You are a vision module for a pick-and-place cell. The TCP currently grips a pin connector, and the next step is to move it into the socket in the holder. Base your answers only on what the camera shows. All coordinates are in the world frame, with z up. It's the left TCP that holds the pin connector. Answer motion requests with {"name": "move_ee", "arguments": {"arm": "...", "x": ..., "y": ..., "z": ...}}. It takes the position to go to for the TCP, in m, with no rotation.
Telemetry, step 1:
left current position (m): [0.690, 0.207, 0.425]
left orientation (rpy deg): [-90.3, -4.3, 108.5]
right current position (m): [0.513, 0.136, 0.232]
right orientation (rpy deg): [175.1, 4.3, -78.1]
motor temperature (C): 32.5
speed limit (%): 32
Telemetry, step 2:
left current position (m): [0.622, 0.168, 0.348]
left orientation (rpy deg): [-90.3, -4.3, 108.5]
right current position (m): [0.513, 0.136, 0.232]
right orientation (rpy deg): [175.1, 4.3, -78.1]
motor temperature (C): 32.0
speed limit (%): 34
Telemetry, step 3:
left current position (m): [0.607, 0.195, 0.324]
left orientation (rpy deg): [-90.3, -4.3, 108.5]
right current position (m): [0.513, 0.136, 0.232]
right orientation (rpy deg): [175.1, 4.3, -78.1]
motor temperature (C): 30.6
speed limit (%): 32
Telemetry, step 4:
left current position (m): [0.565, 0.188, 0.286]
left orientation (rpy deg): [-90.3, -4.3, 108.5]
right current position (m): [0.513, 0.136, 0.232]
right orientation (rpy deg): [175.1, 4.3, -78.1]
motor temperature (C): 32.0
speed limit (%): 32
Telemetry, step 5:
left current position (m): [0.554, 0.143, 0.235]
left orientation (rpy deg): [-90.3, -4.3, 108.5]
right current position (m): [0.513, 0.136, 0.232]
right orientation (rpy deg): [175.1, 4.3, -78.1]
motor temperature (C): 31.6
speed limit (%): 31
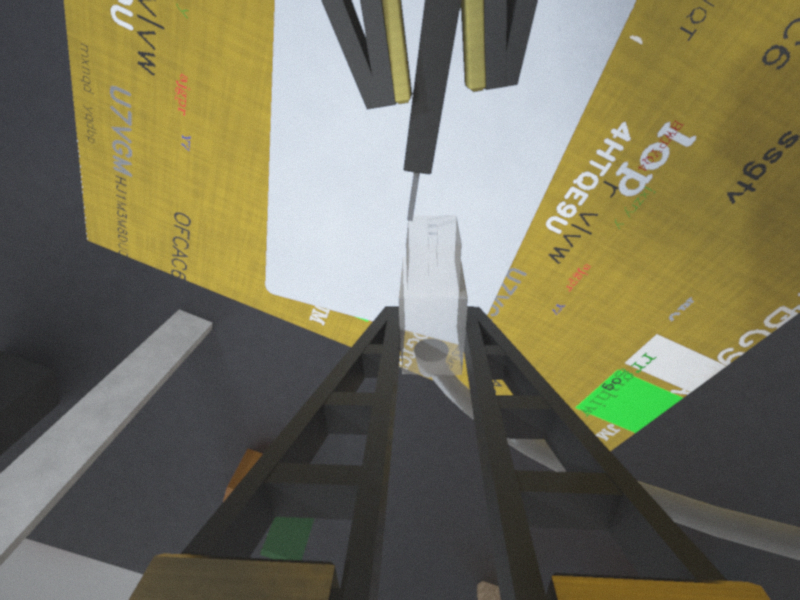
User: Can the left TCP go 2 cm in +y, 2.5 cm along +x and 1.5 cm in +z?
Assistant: {"name": "move_ee", "arguments": {"arm": "left", "x": 0.579, "y": 0.163, "z": 0.250}}
